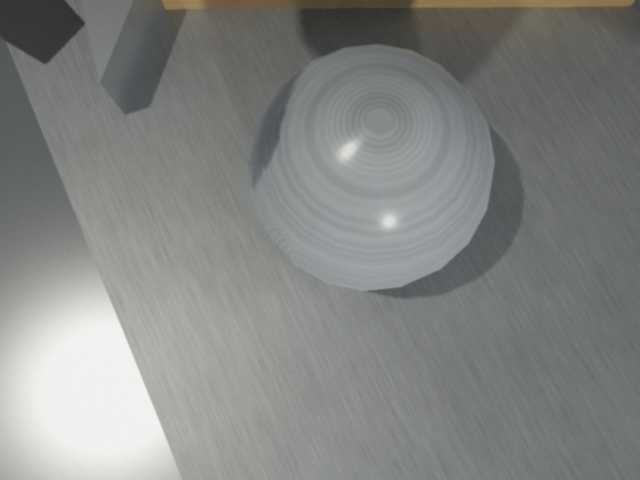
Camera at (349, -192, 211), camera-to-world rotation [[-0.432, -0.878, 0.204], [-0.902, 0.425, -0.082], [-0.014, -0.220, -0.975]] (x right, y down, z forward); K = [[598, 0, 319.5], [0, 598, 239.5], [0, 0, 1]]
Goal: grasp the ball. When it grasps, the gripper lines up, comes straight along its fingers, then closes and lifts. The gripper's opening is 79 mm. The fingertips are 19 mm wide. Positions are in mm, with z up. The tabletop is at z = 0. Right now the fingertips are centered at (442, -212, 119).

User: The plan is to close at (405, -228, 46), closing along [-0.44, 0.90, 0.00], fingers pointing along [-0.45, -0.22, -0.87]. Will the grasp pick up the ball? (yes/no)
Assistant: yes
